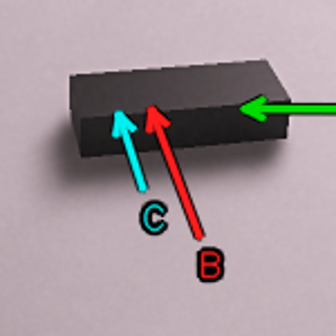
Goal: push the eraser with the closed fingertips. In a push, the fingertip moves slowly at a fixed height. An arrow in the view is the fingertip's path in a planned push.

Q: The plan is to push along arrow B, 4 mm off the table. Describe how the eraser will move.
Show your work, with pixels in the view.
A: The push goes from (199, 236) to (151, 110).
In the view, it goes mostly up.
The center of mass is at (177, 106).
The push's line passes left of the center of mass.
Pushing up, left of the center of mass, turns it clockwise.
Answer: It slides, and turns clockwise by about 50° (seen from above).
